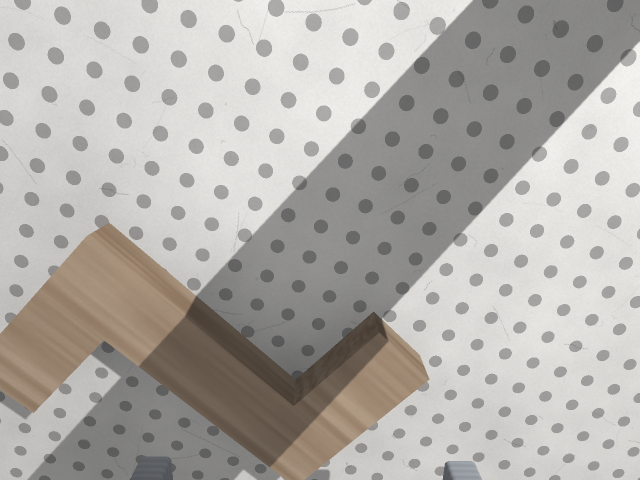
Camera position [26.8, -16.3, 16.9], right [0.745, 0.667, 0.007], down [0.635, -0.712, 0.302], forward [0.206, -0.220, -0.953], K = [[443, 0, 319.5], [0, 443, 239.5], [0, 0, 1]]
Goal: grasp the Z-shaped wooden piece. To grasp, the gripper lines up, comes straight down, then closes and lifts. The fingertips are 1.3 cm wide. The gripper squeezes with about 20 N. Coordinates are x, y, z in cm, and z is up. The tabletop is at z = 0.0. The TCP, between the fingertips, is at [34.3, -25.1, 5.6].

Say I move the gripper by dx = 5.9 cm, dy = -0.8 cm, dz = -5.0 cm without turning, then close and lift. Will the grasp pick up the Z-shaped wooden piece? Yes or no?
No
